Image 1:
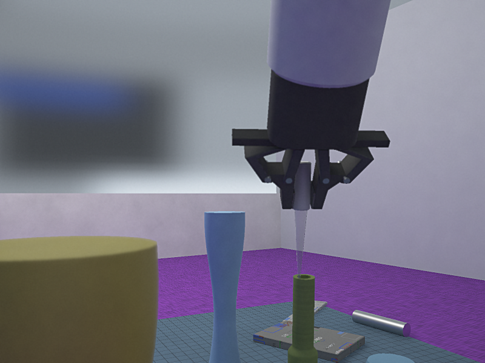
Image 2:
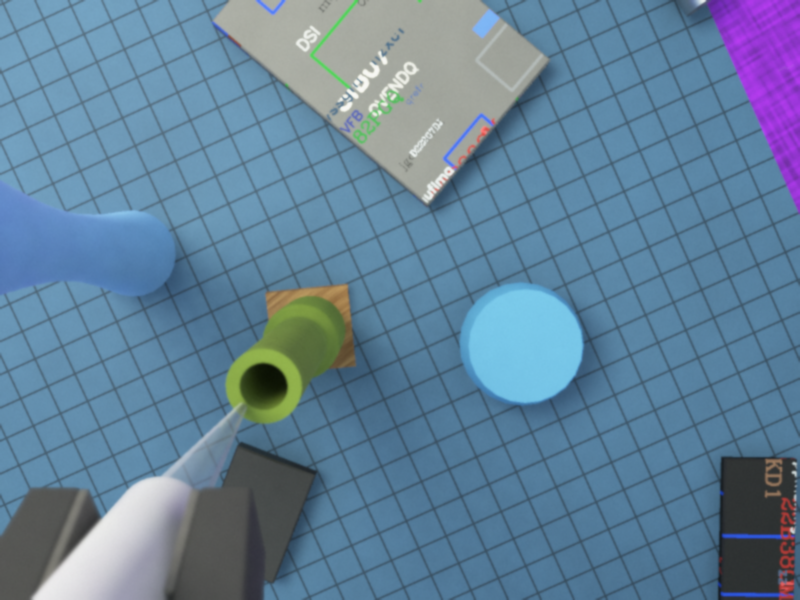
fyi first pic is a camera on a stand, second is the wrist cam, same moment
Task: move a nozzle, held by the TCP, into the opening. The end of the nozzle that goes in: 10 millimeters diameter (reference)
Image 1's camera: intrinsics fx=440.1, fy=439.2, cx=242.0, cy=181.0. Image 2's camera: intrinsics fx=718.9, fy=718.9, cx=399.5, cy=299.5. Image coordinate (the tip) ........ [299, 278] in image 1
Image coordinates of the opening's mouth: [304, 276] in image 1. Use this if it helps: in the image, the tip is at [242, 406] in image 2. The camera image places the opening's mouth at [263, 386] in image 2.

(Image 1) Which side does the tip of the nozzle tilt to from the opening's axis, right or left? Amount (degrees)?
left, 0.7°
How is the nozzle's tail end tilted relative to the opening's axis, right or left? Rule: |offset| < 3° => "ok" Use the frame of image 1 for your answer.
ok
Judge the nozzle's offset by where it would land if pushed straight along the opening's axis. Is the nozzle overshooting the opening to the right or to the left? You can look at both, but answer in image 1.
left
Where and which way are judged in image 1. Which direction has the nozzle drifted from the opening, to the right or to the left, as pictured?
It has drifted to the left.
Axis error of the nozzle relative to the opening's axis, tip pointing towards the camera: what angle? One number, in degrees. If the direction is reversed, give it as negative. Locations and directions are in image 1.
-3.2
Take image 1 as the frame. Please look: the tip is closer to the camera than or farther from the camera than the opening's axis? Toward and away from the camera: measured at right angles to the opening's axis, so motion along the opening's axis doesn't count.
closer
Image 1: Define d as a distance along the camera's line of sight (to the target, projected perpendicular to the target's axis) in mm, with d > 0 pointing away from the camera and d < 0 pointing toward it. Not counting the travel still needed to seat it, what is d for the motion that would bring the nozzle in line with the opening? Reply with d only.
5
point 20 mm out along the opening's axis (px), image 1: [304, 251]
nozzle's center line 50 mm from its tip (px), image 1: [300, 214]
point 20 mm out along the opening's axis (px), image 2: [244, 409]
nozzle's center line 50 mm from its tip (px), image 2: [174, 504]
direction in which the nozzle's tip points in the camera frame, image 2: [0.00, -0.16, 0.99]
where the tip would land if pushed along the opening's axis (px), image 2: [242, 406]
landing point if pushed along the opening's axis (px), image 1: [299, 278]
